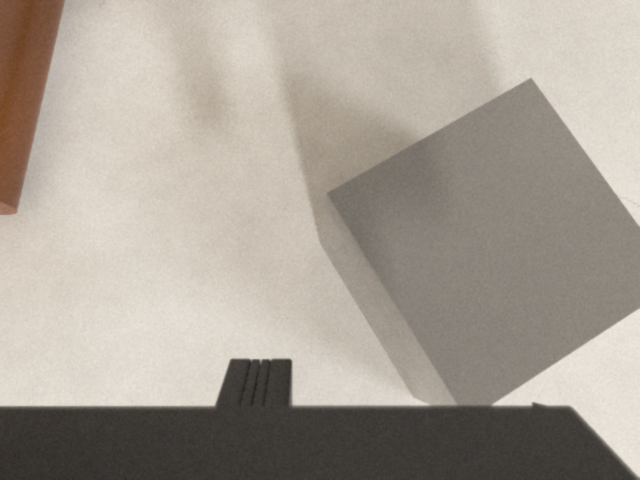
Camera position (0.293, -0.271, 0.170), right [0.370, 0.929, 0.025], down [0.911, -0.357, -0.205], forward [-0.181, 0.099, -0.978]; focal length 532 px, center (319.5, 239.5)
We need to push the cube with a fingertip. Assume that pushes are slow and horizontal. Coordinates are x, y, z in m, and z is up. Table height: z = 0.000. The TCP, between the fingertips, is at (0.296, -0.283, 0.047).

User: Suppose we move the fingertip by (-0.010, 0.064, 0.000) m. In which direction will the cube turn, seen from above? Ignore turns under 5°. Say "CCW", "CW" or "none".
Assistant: none

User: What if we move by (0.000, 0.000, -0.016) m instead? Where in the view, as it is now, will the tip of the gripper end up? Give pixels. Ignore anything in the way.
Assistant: (266, 379)

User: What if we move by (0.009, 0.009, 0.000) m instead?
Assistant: (313, 404)
